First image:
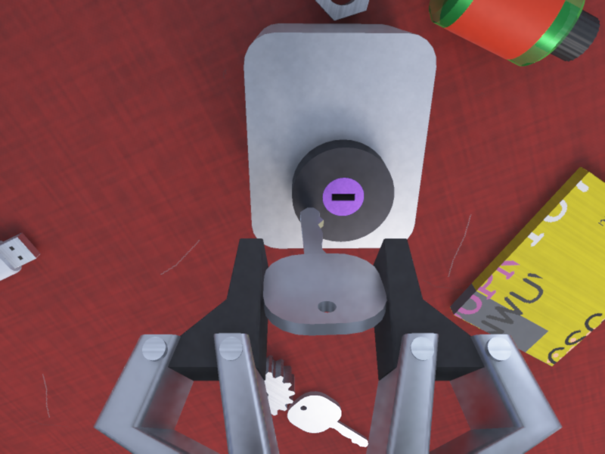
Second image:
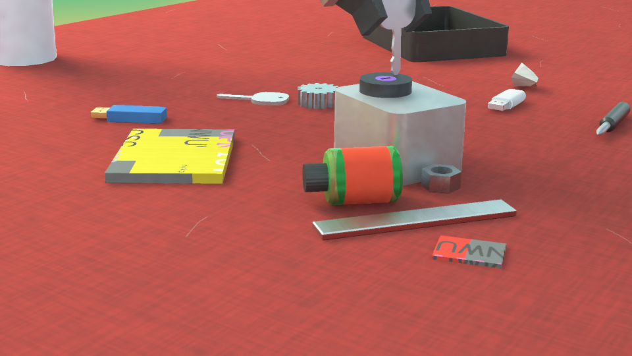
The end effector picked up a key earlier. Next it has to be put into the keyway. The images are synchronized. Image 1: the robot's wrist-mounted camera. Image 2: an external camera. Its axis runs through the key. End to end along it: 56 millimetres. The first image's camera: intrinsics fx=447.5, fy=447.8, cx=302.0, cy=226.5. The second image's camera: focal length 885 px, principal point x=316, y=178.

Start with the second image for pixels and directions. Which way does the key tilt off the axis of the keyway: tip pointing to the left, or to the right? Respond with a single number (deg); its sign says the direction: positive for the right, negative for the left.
1
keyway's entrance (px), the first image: x=343, y=197
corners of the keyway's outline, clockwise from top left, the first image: x=331, y=193, x=355, y=193, x=354, y=200, x=331, y=200
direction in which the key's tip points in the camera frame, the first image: [-0.05, -0.46, 0.88]
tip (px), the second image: x=395, y=74
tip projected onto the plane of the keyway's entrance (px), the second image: x=395, y=74
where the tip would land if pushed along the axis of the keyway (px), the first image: x=310, y=210
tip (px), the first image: x=310, y=210
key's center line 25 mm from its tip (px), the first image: x=317, y=251
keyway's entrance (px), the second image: x=385, y=78
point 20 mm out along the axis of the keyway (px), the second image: x=387, y=45
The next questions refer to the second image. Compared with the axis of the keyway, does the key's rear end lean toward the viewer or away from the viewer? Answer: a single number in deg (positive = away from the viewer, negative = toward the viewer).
-1
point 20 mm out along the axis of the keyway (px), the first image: x=351, y=227
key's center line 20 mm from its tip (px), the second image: x=395, y=42
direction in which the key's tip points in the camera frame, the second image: [0.02, 0.93, 0.36]
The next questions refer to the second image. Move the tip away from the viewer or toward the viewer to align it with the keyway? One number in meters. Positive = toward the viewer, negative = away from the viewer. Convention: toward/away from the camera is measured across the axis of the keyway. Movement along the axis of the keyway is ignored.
0.010
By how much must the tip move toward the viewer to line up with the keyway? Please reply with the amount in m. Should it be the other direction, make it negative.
0.010
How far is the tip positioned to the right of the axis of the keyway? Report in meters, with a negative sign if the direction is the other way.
0.006
